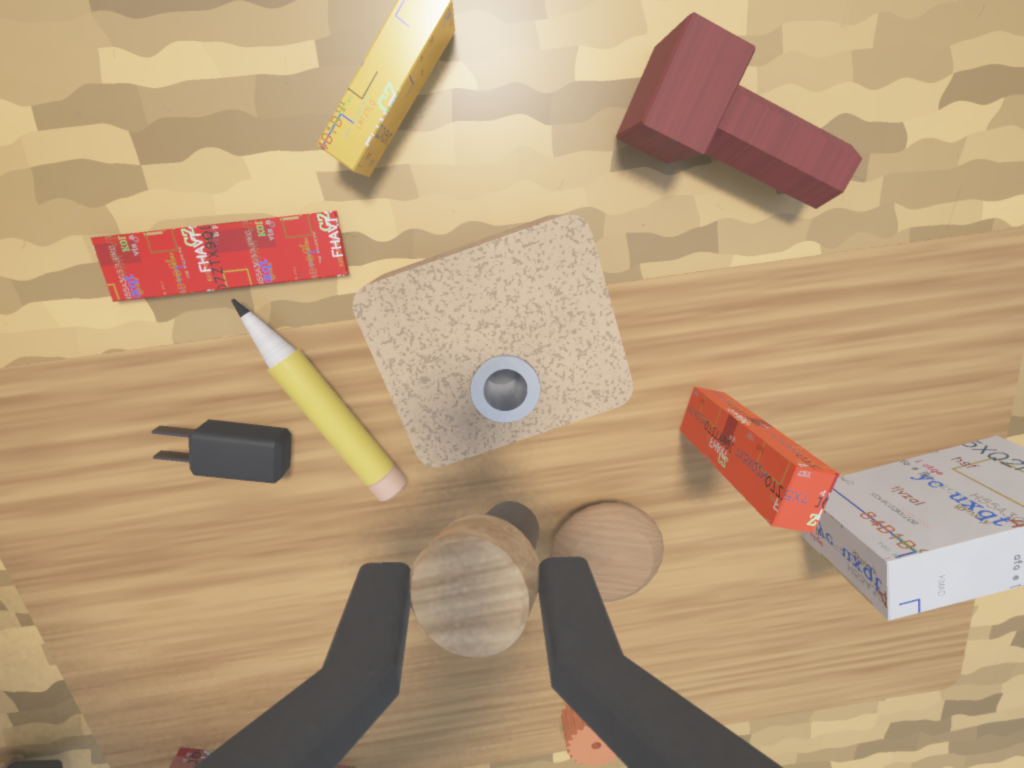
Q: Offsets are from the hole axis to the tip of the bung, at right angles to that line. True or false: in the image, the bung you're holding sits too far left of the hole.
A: True

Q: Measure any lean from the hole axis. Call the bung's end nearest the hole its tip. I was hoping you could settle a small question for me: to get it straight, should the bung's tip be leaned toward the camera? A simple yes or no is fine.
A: Yes

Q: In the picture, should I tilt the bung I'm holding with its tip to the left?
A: Yes

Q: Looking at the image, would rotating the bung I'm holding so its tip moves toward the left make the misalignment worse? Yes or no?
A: No

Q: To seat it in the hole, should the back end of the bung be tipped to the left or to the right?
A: right

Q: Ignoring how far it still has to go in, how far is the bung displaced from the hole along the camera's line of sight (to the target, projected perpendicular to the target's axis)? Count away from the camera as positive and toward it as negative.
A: +7.5 mm

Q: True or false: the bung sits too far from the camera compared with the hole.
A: True

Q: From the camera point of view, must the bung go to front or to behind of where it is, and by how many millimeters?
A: To front, 7.5 mm
